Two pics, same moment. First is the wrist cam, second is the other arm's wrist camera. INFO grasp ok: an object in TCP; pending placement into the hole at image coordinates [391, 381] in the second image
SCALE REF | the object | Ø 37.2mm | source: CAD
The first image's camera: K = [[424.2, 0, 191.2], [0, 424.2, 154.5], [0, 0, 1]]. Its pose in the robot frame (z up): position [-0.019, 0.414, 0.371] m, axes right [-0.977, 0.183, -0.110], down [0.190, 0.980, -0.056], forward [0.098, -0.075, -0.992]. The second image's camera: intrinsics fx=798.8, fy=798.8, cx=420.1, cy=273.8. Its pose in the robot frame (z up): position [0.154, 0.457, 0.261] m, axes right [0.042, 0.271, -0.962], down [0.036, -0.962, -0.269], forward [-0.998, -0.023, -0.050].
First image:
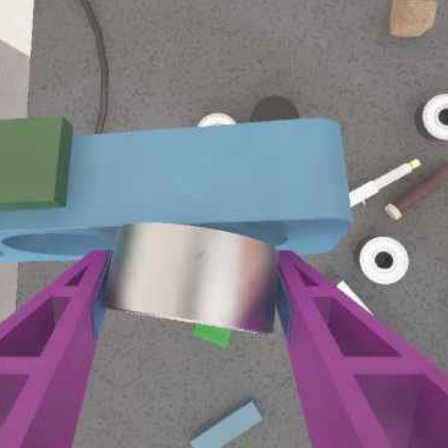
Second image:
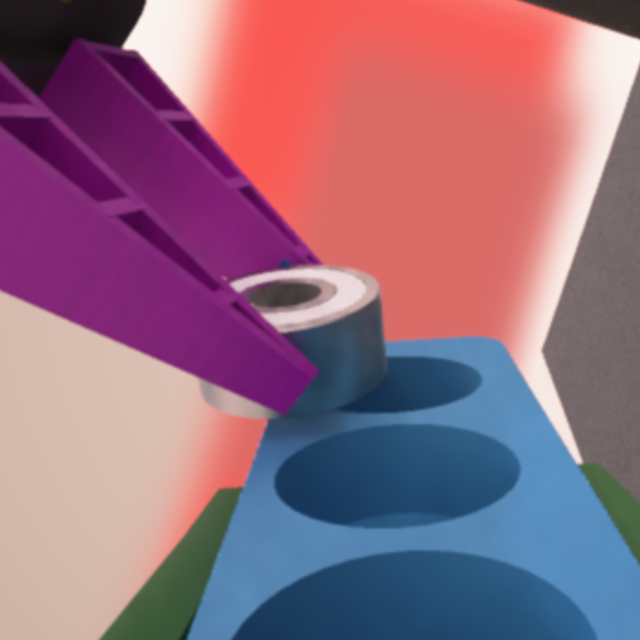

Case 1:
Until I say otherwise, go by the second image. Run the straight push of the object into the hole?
Not yet. Swing the object's back end 8 deg away from the camera, pivoting on its leading end. Move the object 19.4 mm right and 1.8 mm away from the camera. Then push it straight in.
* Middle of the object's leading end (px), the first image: [197, 243]
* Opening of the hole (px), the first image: [218, 241]
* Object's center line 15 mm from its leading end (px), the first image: [187, 312]
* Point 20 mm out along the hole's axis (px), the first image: [220, 319]
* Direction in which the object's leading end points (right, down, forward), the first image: [0.15, -0.92, 0.37]
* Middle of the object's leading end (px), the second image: [294, 373]
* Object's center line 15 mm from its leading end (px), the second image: [286, 303]
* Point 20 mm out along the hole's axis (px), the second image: [386, 286]
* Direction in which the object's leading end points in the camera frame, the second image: [0.06, 0.95, 0.32]
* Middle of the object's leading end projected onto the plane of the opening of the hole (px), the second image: [296, 391]
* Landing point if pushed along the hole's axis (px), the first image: [197, 227]
